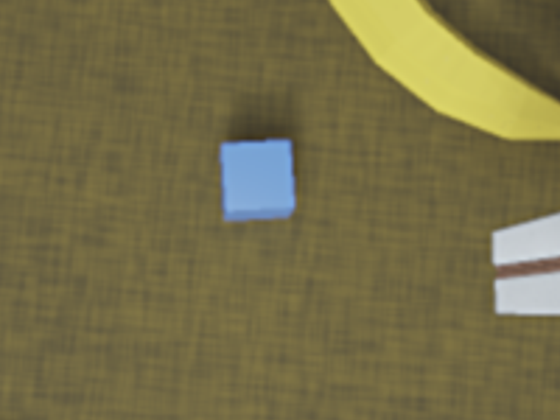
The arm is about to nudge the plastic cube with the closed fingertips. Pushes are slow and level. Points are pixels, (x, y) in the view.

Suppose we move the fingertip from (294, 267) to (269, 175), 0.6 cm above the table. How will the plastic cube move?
It slides, and turns counterclockwise by about 40° (seen from above).
